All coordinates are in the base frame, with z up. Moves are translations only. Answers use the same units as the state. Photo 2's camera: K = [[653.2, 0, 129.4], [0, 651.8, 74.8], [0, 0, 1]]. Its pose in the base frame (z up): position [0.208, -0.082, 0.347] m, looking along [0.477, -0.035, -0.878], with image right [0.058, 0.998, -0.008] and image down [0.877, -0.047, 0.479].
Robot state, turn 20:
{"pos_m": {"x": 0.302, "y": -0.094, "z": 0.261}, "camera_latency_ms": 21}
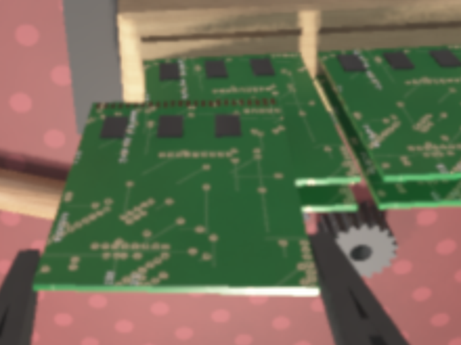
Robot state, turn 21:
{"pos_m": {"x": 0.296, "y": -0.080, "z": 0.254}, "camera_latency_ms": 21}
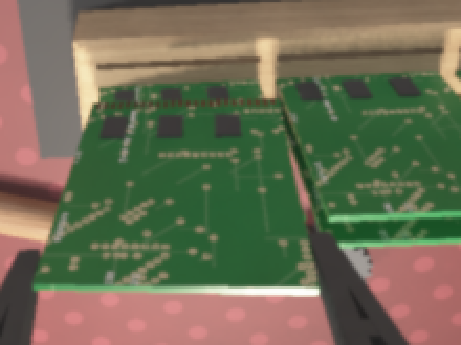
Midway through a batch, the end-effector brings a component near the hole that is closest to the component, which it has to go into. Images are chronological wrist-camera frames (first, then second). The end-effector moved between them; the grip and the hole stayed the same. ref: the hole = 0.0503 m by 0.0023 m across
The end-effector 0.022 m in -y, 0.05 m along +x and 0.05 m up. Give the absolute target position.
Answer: {"x": 0.346, "y": -0.102, "z": 0.304}
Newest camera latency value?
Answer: 21 ms
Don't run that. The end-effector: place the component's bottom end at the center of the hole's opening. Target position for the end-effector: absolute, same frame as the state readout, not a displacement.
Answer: {"x": 0.298, "y": -0.080, "z": 0.227}
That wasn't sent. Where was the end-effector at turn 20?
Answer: {"x": 0.302, "y": -0.094, "z": 0.261}
